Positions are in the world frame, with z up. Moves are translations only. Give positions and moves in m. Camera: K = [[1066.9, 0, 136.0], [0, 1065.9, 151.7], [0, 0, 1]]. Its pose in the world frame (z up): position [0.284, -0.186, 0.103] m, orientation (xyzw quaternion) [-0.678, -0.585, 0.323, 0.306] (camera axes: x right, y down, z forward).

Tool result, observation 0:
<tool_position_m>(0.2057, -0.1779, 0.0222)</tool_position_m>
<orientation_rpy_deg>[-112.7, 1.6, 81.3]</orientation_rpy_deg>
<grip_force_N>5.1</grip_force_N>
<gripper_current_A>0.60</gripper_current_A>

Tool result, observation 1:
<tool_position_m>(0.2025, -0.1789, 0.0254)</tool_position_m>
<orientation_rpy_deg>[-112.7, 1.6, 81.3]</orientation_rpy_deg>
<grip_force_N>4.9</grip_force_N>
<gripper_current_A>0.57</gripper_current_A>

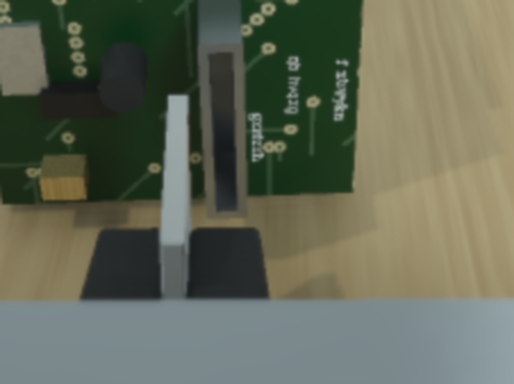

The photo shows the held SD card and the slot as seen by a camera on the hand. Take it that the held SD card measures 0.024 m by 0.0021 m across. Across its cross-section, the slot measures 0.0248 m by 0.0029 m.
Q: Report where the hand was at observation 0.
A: (0.2057, -0.1779, 0.0222)
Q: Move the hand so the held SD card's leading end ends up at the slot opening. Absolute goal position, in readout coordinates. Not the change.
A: (0.1927, -0.1721, 0.0248)
